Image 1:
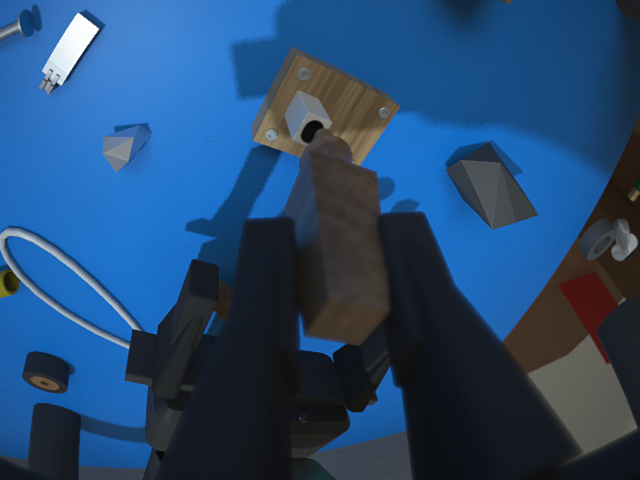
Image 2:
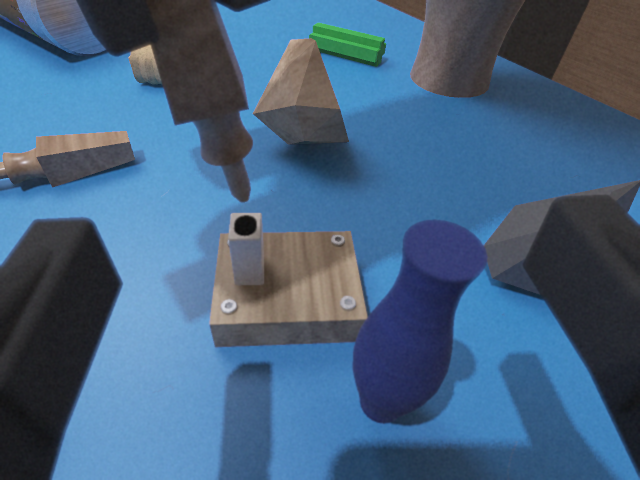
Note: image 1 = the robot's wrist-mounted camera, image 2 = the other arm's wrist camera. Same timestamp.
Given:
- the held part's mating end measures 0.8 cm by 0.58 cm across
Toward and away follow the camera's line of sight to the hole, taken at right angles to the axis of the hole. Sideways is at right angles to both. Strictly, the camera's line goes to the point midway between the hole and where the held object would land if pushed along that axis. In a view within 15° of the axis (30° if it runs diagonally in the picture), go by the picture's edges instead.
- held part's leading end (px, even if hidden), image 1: [322, 135]
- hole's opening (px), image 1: [312, 132]
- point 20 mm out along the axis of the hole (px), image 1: [325, 163]
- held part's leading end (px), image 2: [243, 197]
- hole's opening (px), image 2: [245, 225]
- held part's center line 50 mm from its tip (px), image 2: [181, 9]
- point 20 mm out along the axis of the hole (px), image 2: [240, 170]
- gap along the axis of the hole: 8.1 mm
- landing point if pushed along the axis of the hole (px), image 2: [245, 218]
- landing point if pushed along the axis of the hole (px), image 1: [316, 124]
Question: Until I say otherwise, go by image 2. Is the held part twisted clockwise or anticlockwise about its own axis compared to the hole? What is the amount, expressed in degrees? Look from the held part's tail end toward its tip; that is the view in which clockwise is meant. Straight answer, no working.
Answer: anticlockwise, 7°
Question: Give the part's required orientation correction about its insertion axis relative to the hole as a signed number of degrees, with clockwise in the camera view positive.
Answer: 7°
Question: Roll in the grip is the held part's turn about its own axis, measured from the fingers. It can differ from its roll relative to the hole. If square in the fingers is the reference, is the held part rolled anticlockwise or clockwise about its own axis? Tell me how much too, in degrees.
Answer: clockwise, 23°
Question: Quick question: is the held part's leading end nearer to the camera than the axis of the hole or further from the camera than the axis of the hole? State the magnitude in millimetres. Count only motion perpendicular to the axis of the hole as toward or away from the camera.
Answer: further, 3.1 mm
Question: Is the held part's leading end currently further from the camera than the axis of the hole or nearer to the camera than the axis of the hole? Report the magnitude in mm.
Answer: further, 3.1 mm
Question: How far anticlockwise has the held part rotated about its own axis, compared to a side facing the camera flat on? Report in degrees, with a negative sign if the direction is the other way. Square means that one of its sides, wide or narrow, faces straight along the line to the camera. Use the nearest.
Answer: -7
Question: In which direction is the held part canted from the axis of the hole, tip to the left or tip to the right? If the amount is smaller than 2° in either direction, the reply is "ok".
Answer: right
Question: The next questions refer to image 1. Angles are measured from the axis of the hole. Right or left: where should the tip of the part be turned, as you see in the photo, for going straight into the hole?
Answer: left
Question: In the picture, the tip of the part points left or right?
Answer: right
